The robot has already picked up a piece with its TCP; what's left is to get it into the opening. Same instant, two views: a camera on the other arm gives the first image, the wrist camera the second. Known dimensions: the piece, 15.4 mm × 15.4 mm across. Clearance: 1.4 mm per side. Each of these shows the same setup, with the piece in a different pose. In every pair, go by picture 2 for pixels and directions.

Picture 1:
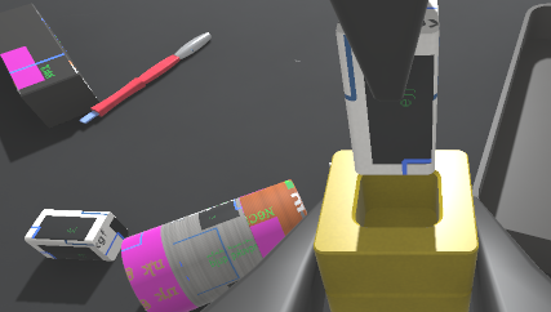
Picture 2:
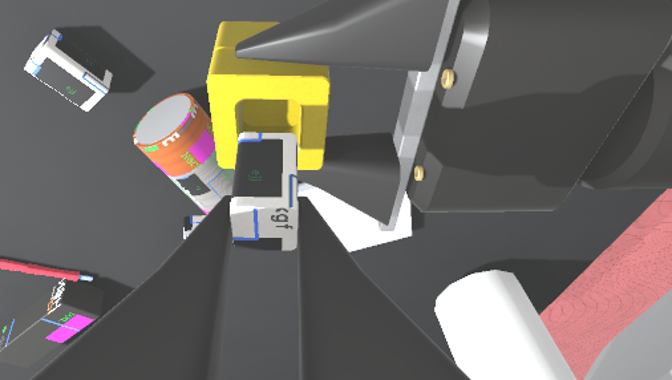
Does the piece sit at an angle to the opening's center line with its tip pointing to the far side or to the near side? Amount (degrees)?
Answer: 0°
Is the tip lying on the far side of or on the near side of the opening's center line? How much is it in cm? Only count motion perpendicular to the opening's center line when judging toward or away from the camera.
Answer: 0.00 cm
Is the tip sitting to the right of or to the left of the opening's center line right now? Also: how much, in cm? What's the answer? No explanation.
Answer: 0.00 cm
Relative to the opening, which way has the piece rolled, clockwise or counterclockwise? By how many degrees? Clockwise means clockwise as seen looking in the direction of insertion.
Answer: 0°
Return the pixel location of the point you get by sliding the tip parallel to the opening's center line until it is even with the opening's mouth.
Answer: (269, 127)
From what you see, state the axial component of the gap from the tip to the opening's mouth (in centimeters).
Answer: 1.24 cm

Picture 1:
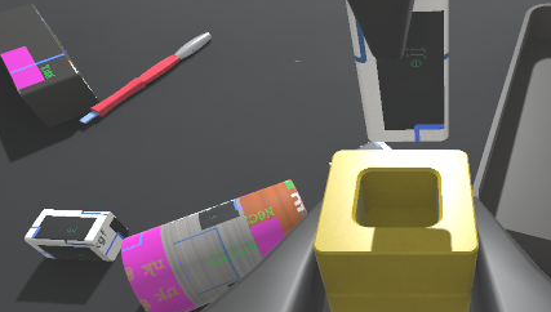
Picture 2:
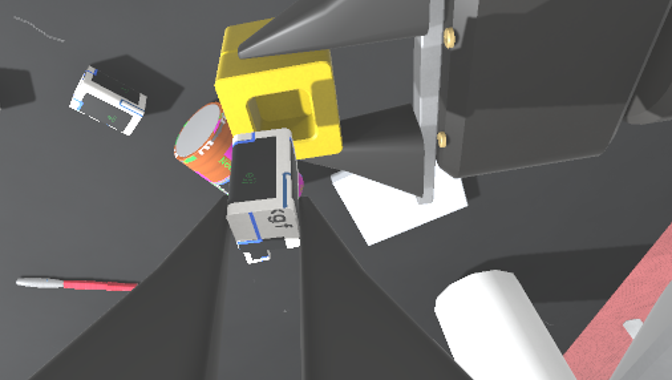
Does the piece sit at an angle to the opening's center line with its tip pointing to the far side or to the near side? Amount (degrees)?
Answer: Near side, 2°
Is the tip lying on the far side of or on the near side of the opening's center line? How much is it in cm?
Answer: Near side, 0.18 cm
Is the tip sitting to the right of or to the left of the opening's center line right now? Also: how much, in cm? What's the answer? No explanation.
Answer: Left, 0.44 cm
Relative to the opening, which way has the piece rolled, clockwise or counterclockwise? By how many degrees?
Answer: Clockwise, 3°
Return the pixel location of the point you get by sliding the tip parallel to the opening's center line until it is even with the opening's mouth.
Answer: (268, 114)
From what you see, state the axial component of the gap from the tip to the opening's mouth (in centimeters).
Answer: 1.74 cm

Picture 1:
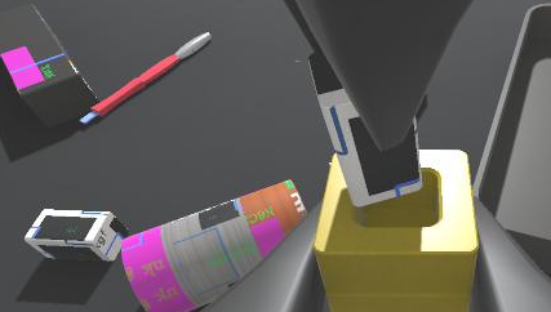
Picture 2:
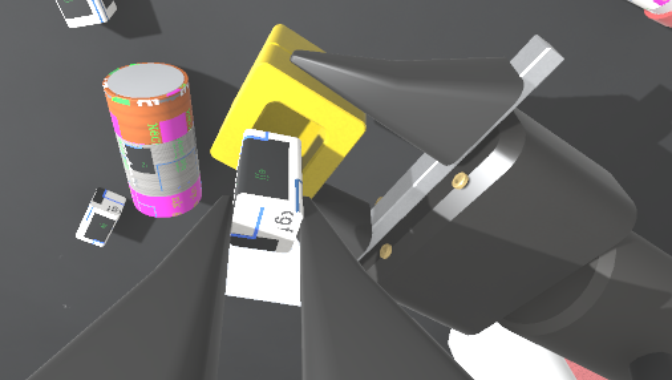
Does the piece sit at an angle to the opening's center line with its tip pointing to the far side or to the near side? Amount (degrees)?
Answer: Near side, 7°
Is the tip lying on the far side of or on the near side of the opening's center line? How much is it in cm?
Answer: Far side, 0.29 cm
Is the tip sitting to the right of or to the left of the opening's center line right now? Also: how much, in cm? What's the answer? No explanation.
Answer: Left, 0.35 cm
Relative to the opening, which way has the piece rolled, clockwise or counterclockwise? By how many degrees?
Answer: Counterclockwise, 16°
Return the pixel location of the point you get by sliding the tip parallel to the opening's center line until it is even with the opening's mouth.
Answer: (270, 147)
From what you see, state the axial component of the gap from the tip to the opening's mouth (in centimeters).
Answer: 0.44 cm
